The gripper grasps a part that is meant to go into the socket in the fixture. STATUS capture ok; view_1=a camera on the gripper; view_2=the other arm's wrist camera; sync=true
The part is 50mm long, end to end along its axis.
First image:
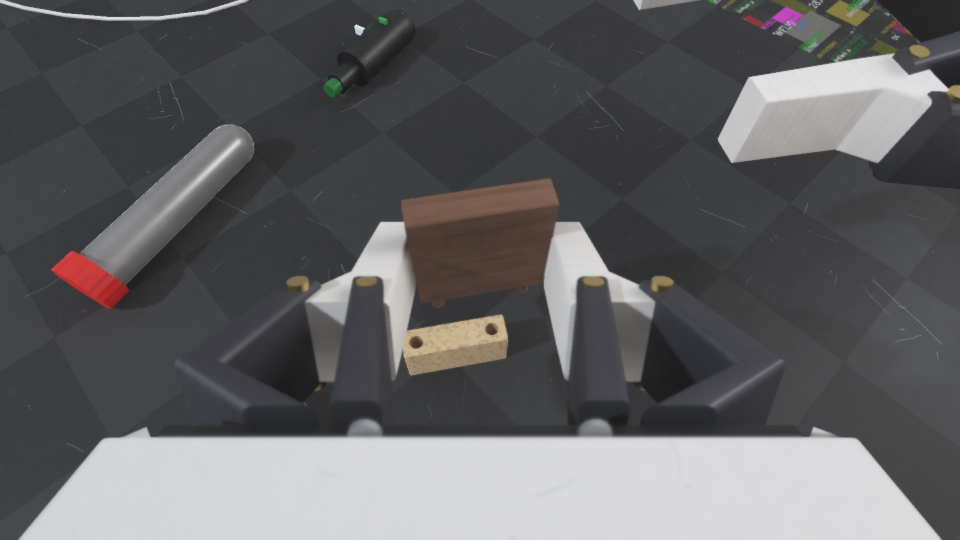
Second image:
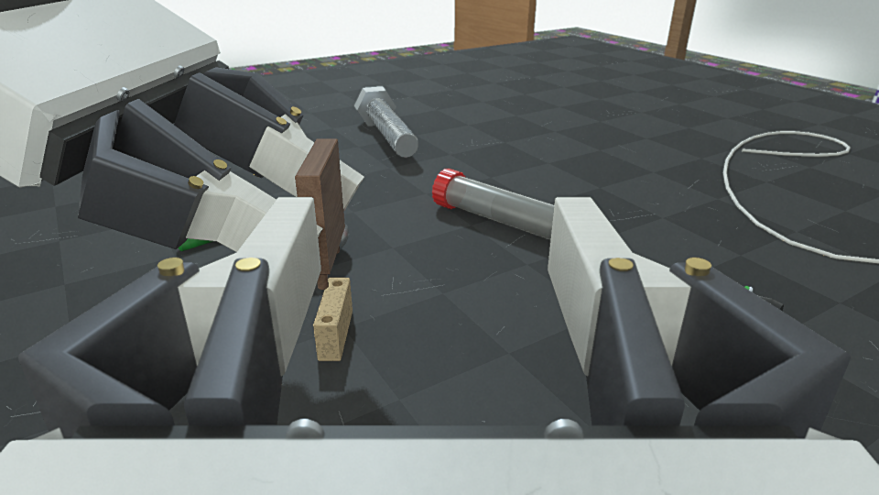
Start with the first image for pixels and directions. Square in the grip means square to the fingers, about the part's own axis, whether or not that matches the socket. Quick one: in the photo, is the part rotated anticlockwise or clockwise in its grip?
It's rotated anticlockwise in its grip.
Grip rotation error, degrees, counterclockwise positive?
+11°
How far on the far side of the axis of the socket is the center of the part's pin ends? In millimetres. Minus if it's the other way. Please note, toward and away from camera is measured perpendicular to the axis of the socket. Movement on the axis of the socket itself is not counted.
3.6
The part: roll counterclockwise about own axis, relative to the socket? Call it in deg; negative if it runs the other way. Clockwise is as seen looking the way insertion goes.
0
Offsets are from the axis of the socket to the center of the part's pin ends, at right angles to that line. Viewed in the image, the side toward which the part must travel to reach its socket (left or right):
Left
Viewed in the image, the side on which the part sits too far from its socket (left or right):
Right
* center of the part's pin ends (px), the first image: [480, 295]
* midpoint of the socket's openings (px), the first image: [454, 335]
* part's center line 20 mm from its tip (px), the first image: [480, 264]
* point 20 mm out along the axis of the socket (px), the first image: [451, 310]
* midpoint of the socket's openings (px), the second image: [332, 300]
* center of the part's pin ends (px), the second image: [329, 269]
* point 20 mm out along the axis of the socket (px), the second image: [328, 261]
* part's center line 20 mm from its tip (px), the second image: [325, 226]
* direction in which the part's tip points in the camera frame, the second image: [0.00, 0.87, 0.50]
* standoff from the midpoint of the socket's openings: 22.3 mm
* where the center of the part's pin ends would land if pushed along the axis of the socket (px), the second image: [334, 313]
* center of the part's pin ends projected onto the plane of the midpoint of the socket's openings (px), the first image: [480, 324]
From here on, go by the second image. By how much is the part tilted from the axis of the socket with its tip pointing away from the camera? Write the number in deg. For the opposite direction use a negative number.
0
